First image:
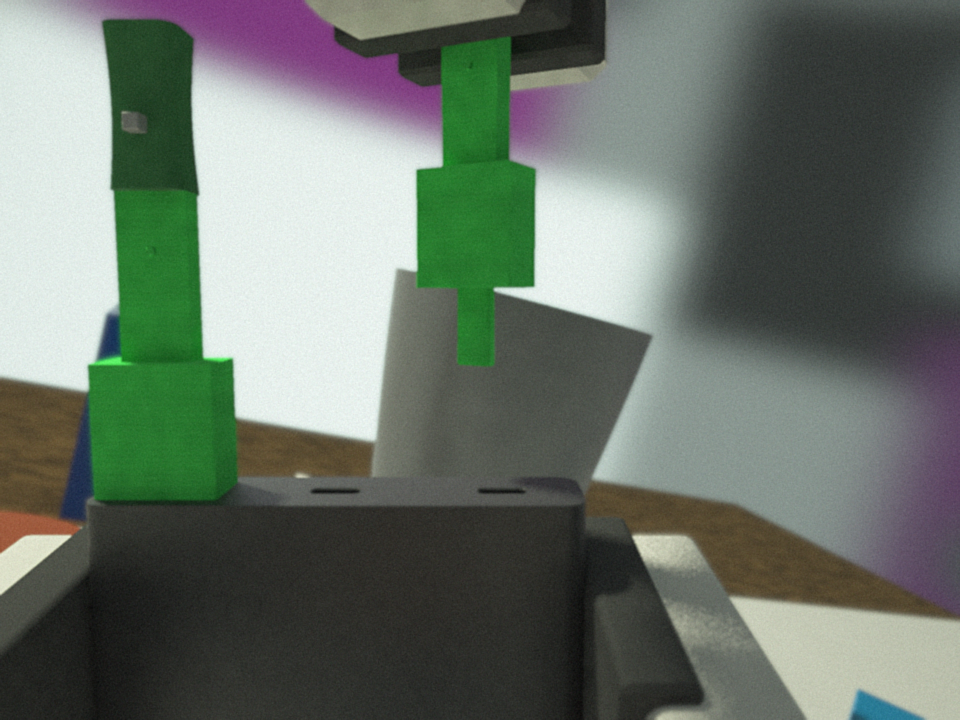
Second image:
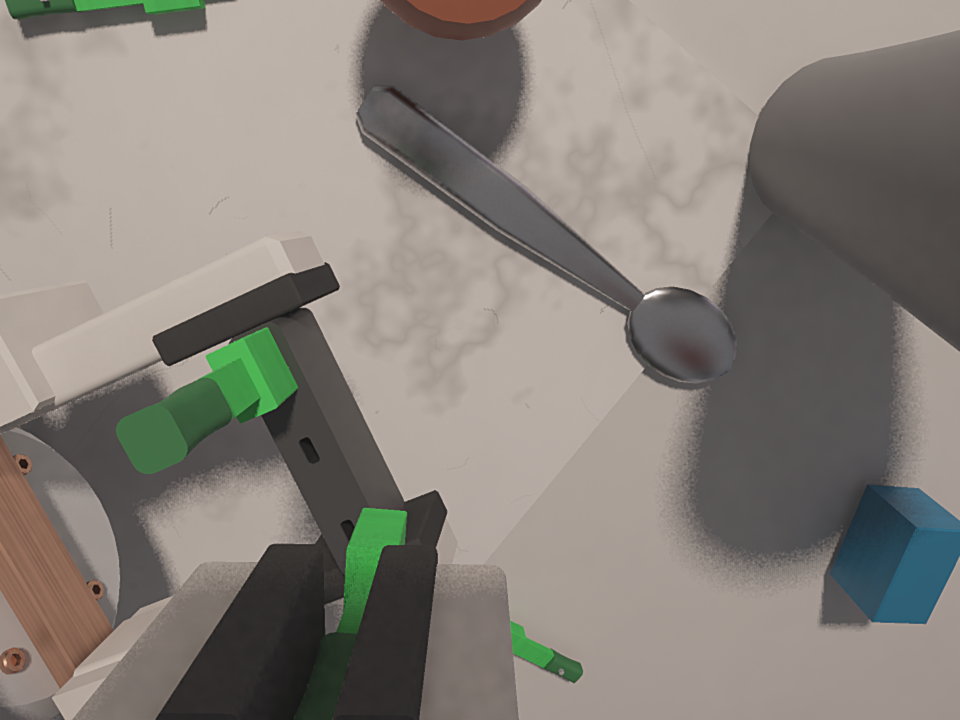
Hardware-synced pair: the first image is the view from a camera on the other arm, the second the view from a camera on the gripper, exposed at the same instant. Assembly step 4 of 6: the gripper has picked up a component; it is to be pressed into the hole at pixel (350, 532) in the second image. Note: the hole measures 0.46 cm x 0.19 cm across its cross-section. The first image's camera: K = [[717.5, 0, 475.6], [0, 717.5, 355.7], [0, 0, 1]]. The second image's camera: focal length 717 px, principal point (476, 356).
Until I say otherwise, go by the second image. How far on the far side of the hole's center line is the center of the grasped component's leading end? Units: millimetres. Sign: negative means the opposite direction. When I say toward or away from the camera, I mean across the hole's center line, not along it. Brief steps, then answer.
The second image: tip at (388, 523), hole at (350, 532)
The first image: tip at (475, 365), hole at (502, 490)
Let g be the gap along the axis, d the offset away from the second image's camera, and s the offset to the right in the second image
s ≈ 5.5 mm
In the second image it looks -3.4 mm out along the axis: 0.43 g + 0.9 d - 0.04 s = -3.4
In the first image it looks 13.5 mm out along the axis: 0.96 g - 0.19 d + 0.21 s = 13.5
Solving: g = 11.1 mm, d = -8.8 mm
Answer: -8.8
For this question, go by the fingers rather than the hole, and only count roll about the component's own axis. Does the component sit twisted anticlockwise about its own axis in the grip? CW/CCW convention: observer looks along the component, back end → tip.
No
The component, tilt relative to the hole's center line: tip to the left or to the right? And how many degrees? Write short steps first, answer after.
Tip at (388, 523)
30 mm back along its center line: (358, 627)
If it were straight, that would be at (358, 627)
The difference has a component of 0.2 px to the right
At about 8.6 px/mm, that's 0.2 / 8.6 = 0.0 mm
Its back end leans asin(0.0 / 30) = 0° that way
Answer: 0 degrees
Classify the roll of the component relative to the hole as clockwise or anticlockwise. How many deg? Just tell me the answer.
29 degrees clockwise
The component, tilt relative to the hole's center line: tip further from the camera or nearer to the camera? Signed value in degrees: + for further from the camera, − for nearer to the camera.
0
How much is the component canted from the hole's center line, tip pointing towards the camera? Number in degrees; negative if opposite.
0
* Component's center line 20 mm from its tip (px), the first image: (475, 179)
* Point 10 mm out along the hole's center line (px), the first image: (502, 389)
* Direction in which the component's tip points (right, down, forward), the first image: [0.00, 1.00, 0.10]
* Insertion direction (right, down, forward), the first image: [0.00, 1.00, 0.10]
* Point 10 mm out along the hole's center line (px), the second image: (339, 558)
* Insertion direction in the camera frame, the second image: [0.00, -0.17, 0.98]
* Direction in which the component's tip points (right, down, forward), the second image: [0.00, -0.17, 0.98]
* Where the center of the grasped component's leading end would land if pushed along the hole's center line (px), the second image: (396, 497)
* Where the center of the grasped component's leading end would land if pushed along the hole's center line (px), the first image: (475, 464)
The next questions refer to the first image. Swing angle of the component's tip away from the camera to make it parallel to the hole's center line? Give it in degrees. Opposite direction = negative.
0
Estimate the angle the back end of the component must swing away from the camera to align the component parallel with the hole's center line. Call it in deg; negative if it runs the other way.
0
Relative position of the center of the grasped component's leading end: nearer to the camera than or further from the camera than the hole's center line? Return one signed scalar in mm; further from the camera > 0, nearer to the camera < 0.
10.0
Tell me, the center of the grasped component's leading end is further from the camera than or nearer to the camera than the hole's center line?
Further
